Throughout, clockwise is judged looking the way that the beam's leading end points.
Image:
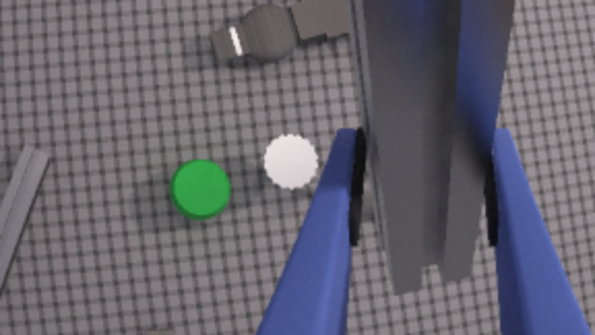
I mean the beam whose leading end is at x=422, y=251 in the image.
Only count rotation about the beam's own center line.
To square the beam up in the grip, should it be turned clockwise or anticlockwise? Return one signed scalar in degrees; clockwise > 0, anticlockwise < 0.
15
